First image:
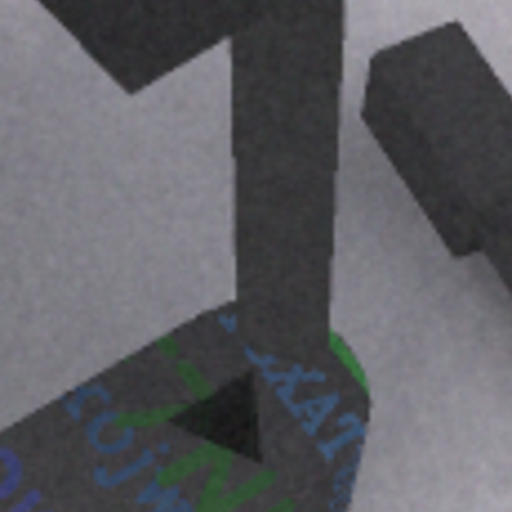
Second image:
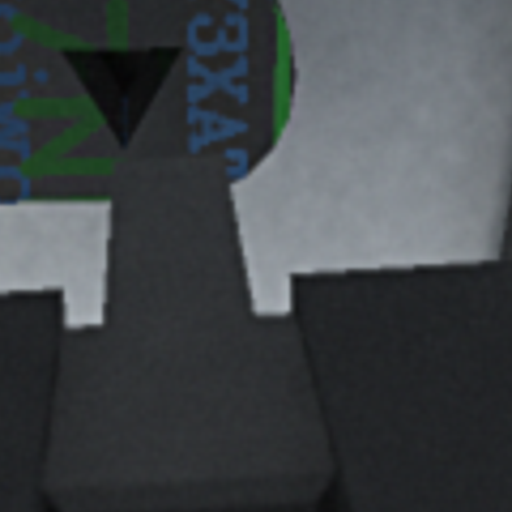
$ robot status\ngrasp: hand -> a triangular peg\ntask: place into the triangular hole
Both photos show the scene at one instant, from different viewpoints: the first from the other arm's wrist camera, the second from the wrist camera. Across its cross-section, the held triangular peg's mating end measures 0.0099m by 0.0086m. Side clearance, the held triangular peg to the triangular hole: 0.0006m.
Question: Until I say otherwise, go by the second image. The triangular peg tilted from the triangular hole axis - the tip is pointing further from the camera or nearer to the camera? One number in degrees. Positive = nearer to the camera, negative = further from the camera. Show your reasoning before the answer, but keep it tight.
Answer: Tip at (170, 188)
50 mm back along its center line: (181, 363)
If it were straight, that would be at (186, 428)
The difference has a component of 63.3 px nearer to the camera
At about 13.94 px/mm, that's 63.3 / 13.94 = 4.5 mm
Its tail end leans asin(4.5 / 50) = 5° that way, so its tip points further from the camera
Final answer: -5
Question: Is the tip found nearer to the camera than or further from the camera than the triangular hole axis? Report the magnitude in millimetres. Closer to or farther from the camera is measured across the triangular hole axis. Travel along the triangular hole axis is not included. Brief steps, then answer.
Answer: The second image: tip at (170, 188), triangular hole at (122, 83)
The first image: tip at (291, 338), triangular hole at (226, 417)
Let g be the gap along the axis, d the offset away from the second image's camera, and s the offset to the right in the second image
s ≈ 4.2 mm
In the second image it looks 9.4 mm out along the axis: 0.26 g + 0.96 d - 0.04 s = 9.4
In the first image it looks 8.7 mm out along the axis: 0.45 g - 0.69 d + 0.57 s = 8.7
Solving: g = 20.7 mm, d = 4.4 mm
Final answer: 4.4 mm further
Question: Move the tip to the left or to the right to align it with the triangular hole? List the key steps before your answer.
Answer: Tip at (170, 188), triangular hole at (122, 83)
Gap along the axis ≈ 20.5 mm
Pushed straight in, it lands at (166, 123)
Its miss has a component of 42.6 px to the right
Scale that way ≈ 10.08 px/mm
Offset = 42.6 / 10.08 = 4.2 mm
Final answer: Left
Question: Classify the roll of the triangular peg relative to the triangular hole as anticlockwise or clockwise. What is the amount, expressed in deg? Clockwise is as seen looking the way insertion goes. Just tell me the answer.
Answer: 2° anticlockwise
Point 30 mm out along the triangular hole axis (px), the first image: (238, 281)
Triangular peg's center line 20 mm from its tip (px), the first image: (294, 223)
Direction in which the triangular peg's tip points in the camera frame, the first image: [0.03, 0.55, 0.84]
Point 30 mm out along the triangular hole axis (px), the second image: (121, 176)
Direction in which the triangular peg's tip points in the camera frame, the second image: [-0.06, -0.26, 0.96]
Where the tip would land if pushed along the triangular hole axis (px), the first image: (279, 427)
